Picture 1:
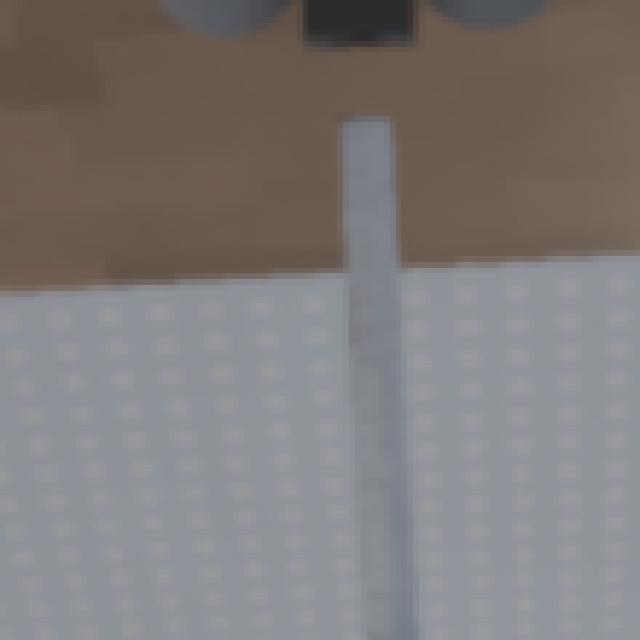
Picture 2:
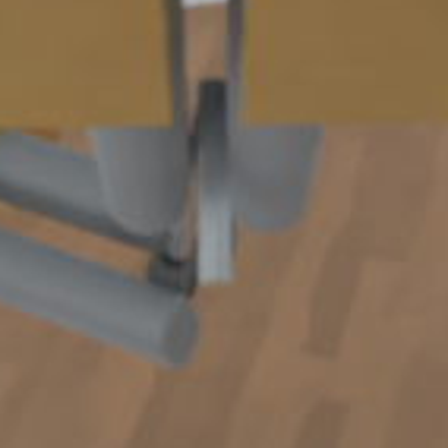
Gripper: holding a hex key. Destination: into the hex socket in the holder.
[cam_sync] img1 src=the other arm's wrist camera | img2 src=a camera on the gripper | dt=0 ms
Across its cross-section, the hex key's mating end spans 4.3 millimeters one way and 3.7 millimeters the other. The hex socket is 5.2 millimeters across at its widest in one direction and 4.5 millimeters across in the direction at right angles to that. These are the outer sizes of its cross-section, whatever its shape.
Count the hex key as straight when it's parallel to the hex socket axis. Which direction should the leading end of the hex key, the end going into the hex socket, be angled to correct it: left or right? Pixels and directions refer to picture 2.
right
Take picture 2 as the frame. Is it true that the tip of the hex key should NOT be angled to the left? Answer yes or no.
yes
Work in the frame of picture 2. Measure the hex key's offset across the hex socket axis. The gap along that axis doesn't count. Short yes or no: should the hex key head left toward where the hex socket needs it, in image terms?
Yes
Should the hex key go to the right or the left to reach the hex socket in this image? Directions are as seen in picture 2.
The left
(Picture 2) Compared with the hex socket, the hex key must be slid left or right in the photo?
Left
